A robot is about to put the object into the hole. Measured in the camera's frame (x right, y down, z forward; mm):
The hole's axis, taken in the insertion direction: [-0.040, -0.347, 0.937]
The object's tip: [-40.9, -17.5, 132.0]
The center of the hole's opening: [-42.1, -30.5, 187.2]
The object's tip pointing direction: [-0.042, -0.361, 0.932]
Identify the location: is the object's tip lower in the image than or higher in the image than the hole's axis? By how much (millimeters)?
Higher, 7.0 mm

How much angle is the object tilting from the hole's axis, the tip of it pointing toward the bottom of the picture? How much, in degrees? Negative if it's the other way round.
-1

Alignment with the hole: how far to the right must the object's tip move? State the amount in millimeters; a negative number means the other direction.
+1.1
